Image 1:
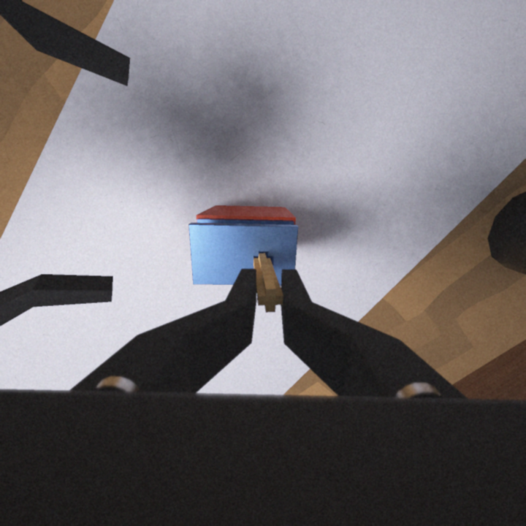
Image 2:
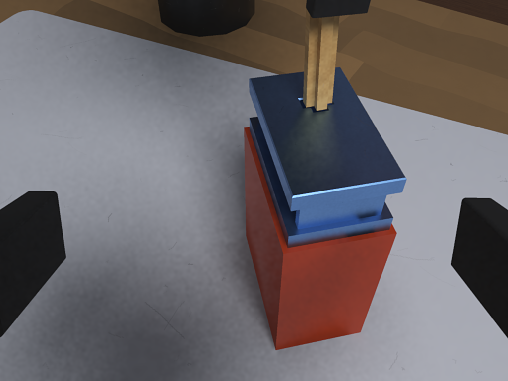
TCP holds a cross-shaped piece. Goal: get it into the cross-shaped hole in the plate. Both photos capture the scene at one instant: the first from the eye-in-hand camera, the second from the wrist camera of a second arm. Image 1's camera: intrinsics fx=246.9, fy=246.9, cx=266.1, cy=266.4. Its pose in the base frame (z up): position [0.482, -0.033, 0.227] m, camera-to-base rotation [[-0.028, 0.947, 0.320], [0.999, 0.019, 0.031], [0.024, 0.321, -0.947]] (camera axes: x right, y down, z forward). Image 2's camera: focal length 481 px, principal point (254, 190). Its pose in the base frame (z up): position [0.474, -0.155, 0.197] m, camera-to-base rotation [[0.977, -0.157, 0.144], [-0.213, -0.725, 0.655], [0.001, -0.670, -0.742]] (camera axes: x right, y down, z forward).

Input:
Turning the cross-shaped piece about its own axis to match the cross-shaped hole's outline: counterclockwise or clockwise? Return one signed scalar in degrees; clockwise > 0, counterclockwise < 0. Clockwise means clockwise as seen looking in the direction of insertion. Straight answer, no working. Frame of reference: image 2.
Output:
1
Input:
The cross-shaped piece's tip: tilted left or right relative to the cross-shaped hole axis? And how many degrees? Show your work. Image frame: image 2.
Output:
Tip at (317, 102)
20 mm back along its center line: (320, 47)
If it were straight, that would be at (323, 49)
The difference has a component of 3.4 px left
At about 3.28 px/mm, that's 3.4 / 3.28 = 1.0 mm
Its tail end leans asin(1.0 / 20) = 3° that way, so its tip points right
Answer: right, 3°
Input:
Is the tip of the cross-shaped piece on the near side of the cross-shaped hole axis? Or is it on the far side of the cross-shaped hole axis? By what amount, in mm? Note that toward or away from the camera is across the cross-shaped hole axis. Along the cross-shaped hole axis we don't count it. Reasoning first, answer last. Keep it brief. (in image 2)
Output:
Image 2: tip at (317, 102), cross-shaped hole at (316, 101)
Image 1: tip at (261, 261), cross-shaped hole at (263, 260)
Let g be the gap along the axis, d the offset away from image 2's camera, and s the offset to the right in image 2
s ≈ 0.5 mm
In image 2 it looks -0.2 mm out along the axis: 0.8 g + 0.6 d = -0.2
In image 1 it looks -1.1 mm across the axis (right is positive): 0.9 d - 0.43 s = -1.1
Solving: g = 0.5 mm, d = -1.0 mm
Answer: near side, 1.0 mm
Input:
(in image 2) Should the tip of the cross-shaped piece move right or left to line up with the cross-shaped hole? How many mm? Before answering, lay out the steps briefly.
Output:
Tip at (317, 102), cross-shaped hole at (316, 101)
Gap along the axis ≈ 0.5 mm
Pushed straight in, it lands at (317, 103)
Its miss has a component of 1.4 px right
Scale that way ≈ 2.97 px/mm
Offset = 1.4 / 2.97 = 0.5 mm
Answer: left, 0.5 mm
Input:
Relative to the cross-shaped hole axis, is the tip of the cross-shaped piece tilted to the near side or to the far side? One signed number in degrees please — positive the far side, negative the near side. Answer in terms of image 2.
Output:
-2
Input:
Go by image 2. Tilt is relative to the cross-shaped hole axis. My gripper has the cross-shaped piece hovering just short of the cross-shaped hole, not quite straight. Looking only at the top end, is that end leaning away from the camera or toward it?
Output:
Away from the camera.
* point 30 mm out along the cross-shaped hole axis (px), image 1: (264, 281)
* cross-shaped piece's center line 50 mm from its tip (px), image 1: (270, 298)
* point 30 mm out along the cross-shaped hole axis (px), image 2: (326, 18)
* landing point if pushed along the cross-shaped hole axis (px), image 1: (261, 261)
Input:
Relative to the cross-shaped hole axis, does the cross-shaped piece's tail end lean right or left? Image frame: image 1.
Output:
right
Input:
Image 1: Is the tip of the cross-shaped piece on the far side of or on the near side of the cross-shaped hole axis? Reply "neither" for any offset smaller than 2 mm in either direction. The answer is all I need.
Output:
neither
